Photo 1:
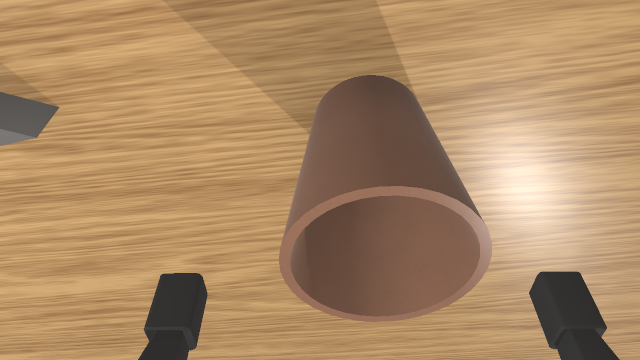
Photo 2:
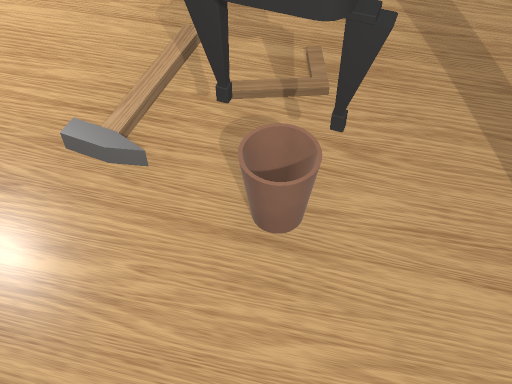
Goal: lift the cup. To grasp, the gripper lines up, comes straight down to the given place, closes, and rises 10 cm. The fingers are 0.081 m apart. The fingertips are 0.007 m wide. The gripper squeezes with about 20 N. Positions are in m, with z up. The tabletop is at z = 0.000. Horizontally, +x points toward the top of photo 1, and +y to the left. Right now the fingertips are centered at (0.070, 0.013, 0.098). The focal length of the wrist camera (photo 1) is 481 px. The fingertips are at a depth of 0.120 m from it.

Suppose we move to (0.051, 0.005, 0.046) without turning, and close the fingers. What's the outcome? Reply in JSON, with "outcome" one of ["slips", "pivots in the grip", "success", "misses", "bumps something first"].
{"outcome": "success"}

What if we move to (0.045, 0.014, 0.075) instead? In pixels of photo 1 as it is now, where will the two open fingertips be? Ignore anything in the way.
(230, 270) and (482, 269)

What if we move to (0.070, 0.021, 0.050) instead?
(208, 160) and (458, 158)

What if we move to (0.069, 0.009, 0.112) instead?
(214, 336) and (567, 335)
